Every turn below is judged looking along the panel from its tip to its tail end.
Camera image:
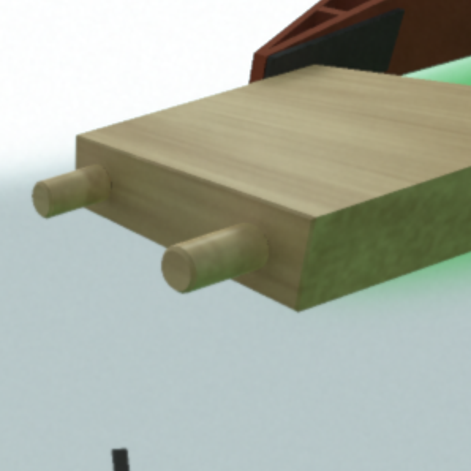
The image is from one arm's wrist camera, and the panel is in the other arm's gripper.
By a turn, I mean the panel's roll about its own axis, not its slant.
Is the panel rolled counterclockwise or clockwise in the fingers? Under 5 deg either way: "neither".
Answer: counterclockwise
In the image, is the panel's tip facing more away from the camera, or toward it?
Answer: toward
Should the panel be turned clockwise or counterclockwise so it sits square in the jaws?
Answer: clockwise
